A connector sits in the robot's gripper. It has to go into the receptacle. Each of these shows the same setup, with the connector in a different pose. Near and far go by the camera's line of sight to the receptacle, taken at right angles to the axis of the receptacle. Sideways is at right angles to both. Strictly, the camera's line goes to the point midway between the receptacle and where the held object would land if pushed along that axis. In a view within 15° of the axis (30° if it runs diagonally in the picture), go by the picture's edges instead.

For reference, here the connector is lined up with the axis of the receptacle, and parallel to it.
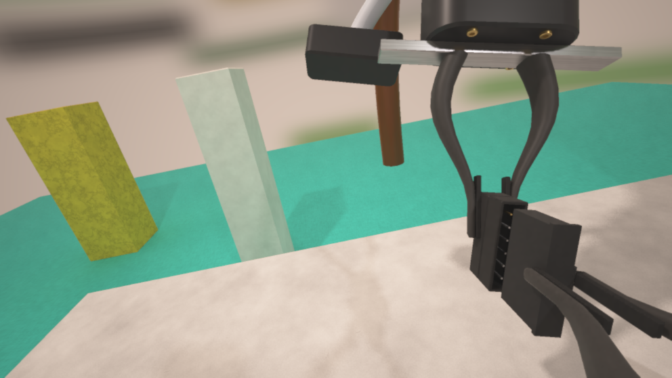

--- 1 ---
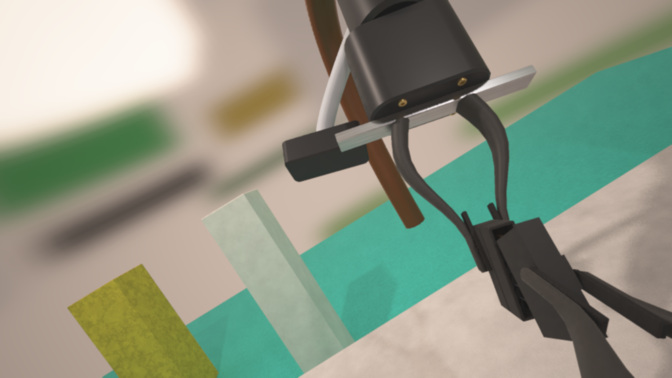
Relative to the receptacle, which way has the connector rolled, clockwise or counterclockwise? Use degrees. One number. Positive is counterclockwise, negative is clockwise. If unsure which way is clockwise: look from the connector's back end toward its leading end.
-1
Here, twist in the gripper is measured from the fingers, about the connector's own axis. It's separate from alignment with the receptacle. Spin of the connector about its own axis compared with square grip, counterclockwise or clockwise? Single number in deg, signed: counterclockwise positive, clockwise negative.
18
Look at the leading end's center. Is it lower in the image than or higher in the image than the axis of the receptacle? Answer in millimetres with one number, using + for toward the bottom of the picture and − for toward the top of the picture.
3
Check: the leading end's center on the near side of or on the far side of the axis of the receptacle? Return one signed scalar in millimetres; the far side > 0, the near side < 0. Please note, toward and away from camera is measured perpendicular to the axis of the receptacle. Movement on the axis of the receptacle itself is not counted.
2
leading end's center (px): [528, 283]
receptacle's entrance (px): [518, 270]
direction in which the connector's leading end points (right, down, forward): [0.19, 0.38, 0.91]

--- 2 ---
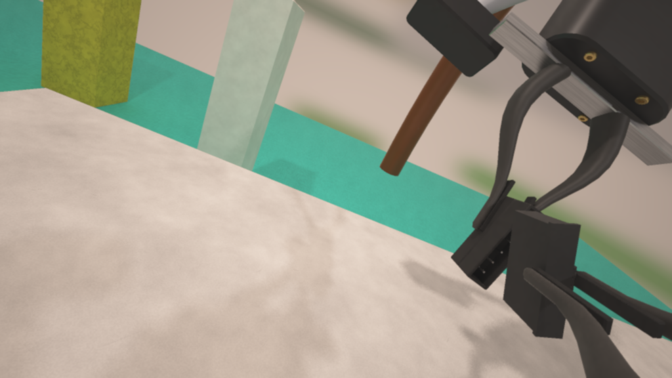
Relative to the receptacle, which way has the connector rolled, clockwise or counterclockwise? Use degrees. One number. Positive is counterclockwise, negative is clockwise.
34
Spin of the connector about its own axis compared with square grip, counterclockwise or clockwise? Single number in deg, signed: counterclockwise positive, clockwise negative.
0
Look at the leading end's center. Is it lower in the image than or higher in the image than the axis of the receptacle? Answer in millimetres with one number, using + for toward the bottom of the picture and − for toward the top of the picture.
0
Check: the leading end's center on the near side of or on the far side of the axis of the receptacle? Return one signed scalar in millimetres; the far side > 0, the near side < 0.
0
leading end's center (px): [518, 256]
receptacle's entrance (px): [508, 248]
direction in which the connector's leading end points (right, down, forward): [0.07, -0.14, 0.99]

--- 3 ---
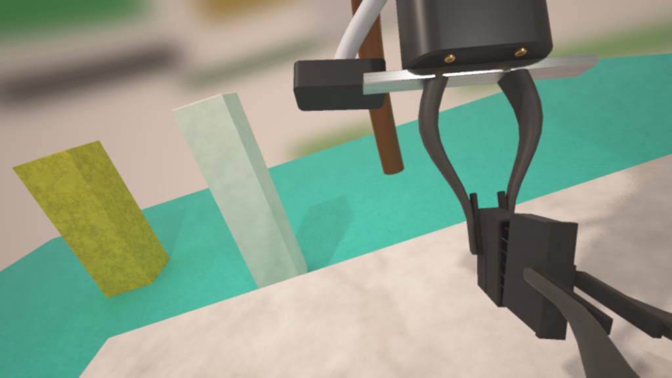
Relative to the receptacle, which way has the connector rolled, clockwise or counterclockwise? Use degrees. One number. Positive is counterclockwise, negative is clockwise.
-7
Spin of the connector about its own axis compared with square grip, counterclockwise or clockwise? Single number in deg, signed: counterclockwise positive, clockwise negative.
0
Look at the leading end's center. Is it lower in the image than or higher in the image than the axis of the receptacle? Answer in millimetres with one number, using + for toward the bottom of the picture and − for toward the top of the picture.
-3
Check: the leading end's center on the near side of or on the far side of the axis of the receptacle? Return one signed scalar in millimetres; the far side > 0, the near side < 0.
-6
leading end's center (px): [516, 259]
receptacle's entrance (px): [511, 263]
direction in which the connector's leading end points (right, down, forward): [0.03, -0.08, 1.00]

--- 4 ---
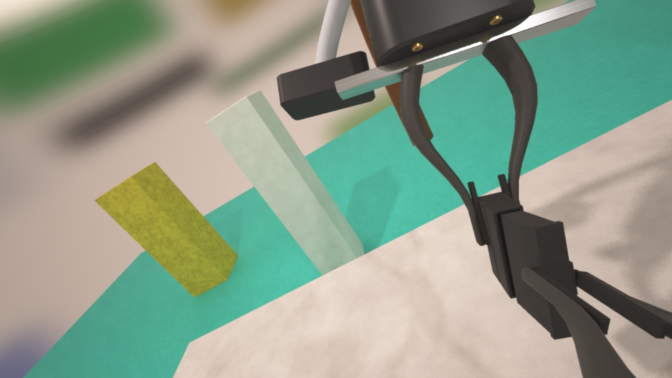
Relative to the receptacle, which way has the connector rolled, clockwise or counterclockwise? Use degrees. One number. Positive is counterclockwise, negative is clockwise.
-3
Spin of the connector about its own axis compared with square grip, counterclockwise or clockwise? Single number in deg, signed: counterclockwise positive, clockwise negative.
16
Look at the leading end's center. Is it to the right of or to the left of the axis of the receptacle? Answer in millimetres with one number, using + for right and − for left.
0
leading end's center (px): [519, 257]
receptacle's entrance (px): [516, 254]
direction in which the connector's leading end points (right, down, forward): [0.07, -0.12, 0.99]

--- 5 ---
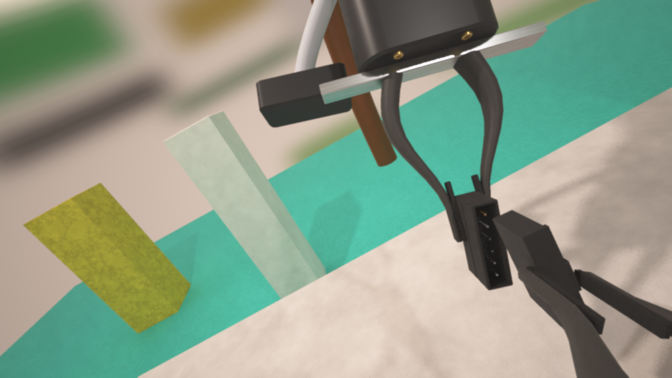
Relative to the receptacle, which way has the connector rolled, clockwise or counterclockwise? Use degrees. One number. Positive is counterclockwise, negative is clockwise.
14
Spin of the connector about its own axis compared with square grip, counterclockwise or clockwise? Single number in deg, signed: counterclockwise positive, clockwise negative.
31
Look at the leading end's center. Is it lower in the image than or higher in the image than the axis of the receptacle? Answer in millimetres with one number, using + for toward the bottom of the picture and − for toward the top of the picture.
-4
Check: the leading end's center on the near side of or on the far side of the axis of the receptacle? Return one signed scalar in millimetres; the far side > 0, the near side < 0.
5
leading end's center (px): [521, 254]
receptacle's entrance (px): [492, 246]
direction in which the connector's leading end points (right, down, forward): [0.08, -0.18, 0.98]

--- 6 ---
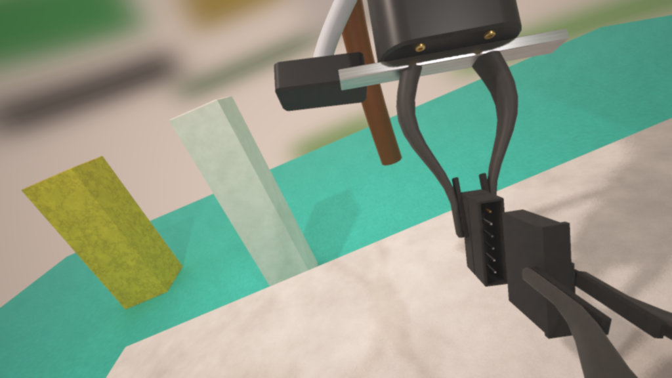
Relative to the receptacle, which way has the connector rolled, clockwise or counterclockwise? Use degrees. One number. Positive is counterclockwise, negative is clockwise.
0
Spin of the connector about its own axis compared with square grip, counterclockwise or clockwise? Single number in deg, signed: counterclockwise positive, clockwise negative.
11
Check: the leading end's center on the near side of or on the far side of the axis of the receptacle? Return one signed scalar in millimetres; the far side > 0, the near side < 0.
2
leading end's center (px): [515, 255]
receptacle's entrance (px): [494, 243]
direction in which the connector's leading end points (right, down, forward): [0.00, -0.15, 0.99]

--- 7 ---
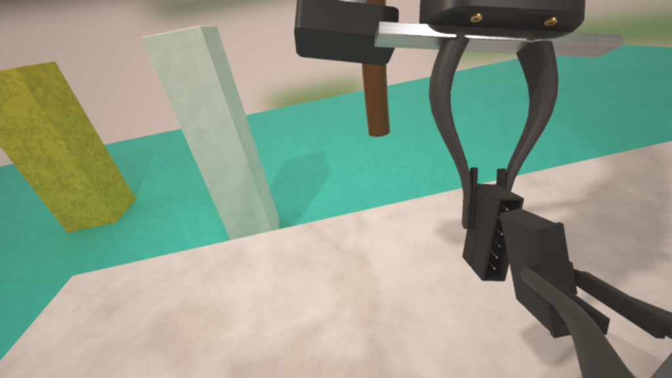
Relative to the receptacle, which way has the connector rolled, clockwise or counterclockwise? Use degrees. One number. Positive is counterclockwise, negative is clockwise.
18
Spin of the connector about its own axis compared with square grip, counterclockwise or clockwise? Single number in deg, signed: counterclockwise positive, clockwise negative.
18
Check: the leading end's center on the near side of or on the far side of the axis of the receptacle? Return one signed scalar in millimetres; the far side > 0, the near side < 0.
0
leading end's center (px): [518, 254]
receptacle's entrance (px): [502, 241]
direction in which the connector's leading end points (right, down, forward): [0.04, -0.17, 0.98]
